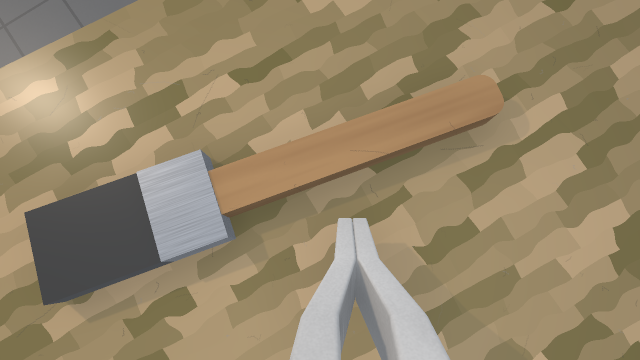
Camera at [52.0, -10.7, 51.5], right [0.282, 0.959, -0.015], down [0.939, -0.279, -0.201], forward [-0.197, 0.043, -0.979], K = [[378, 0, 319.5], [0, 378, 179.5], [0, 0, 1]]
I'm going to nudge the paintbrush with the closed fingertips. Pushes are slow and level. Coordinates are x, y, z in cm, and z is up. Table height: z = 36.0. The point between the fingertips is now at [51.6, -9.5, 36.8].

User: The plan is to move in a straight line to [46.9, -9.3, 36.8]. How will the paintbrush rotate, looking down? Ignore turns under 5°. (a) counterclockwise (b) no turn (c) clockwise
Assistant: a

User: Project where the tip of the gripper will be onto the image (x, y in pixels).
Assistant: [322, 126]

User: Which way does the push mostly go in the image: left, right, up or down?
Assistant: up

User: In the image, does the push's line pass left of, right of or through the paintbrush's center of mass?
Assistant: Right of it

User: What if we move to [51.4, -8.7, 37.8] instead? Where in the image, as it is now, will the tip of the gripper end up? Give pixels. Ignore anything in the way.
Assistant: [373, 228]
